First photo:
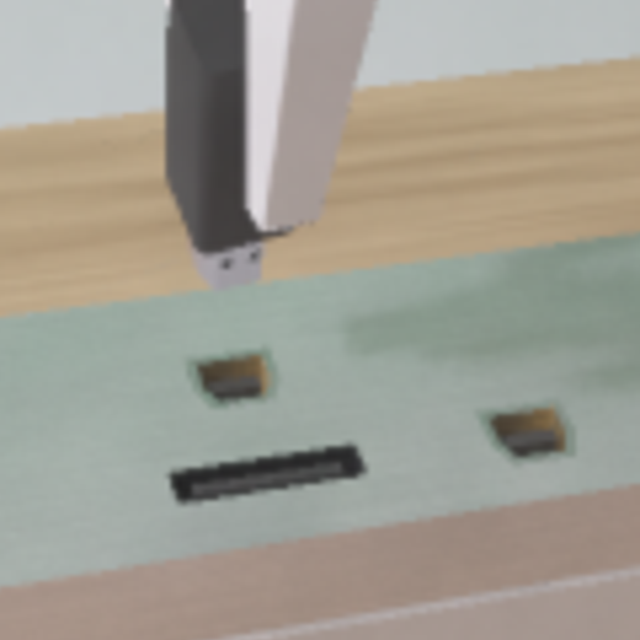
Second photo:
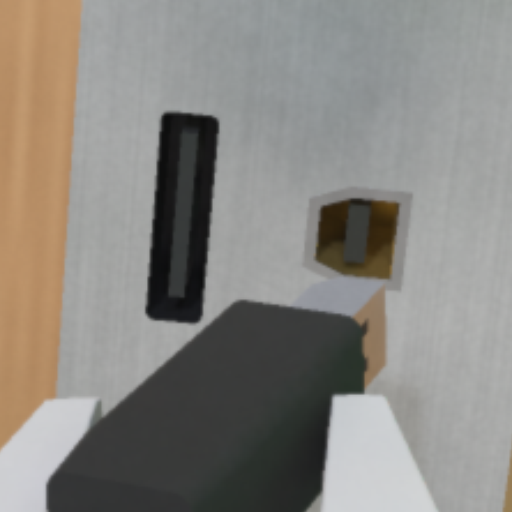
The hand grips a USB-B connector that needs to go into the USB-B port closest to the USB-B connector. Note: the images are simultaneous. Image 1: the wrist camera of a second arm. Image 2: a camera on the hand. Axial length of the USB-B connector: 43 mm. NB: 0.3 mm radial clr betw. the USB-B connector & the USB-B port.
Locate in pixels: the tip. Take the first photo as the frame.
(228, 262)
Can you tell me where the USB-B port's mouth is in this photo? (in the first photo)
(235, 379)
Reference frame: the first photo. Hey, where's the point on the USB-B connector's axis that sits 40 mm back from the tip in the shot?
(238, 37)
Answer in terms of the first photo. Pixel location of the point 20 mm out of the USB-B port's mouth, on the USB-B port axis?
(234, 248)
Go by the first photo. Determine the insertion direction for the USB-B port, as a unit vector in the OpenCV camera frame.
[-0.03, 0.73, 0.68]
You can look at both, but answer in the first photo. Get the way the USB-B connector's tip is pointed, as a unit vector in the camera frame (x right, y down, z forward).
[-0.08, 0.45, 0.89]
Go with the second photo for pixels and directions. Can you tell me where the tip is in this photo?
(349, 317)
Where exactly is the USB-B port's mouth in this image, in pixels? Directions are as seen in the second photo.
(356, 237)
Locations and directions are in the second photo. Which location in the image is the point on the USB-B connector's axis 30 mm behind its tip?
(203, 469)
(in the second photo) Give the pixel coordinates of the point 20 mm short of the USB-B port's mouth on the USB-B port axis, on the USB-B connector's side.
(347, 335)
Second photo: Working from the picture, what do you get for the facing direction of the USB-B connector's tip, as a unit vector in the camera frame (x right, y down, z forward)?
[0.33, -0.17, 0.93]
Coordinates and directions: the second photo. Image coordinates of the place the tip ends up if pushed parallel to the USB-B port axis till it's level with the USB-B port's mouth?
(357, 230)
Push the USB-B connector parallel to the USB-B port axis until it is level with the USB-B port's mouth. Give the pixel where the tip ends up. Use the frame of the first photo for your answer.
(229, 379)
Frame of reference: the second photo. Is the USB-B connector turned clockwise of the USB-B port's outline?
No.
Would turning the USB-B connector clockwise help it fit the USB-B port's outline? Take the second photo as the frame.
Yes.
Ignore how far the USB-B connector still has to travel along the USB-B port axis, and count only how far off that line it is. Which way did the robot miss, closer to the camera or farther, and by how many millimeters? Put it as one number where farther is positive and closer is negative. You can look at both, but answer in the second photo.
-0.8 mm
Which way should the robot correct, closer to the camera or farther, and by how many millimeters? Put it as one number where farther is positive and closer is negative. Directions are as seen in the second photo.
+0.8 mm
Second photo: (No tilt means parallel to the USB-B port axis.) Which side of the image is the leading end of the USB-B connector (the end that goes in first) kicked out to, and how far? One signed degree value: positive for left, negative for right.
-20°
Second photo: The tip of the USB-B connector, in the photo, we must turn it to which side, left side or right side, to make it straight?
left
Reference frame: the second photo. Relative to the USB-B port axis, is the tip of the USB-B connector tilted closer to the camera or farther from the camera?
farther
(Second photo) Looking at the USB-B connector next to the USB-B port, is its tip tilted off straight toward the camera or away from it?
Its tip is tilted off away from the camera.
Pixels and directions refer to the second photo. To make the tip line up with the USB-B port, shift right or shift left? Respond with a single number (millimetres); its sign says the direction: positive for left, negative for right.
0.0
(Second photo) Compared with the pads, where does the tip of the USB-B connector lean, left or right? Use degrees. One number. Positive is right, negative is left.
+19
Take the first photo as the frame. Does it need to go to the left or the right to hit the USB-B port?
right
